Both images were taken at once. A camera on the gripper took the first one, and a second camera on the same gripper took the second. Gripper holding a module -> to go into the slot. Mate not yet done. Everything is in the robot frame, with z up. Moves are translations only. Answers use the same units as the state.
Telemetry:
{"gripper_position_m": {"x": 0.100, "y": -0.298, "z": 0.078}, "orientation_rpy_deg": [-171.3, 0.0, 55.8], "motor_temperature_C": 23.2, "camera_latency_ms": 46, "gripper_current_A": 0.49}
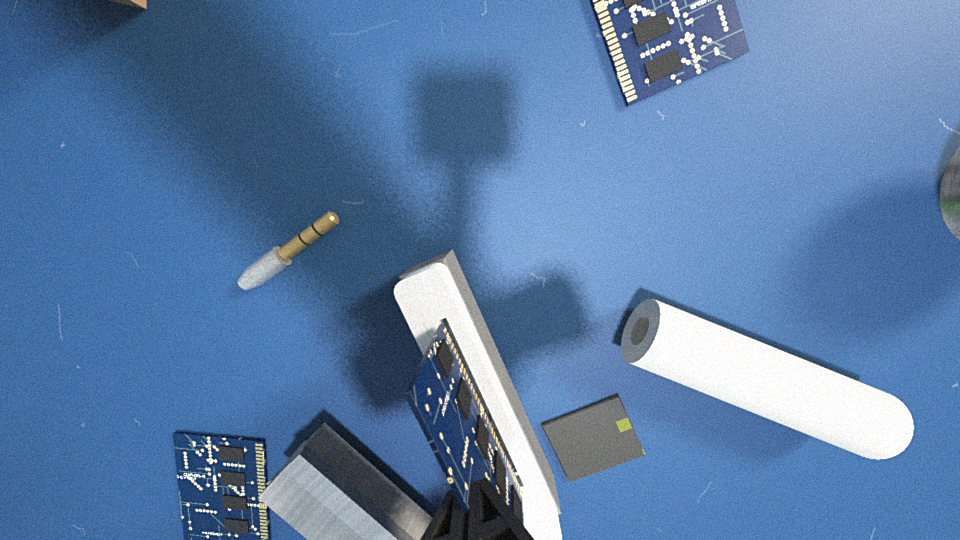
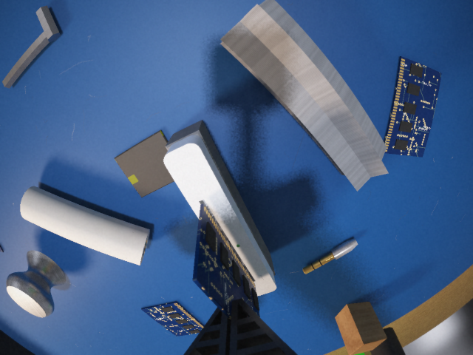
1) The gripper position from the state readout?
{"x": 0.100, "y": -0.298, "z": 0.078}
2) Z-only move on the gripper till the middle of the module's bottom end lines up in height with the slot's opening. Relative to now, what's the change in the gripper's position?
{"x": 0.000, "y": 0.000, "z": -0.003}
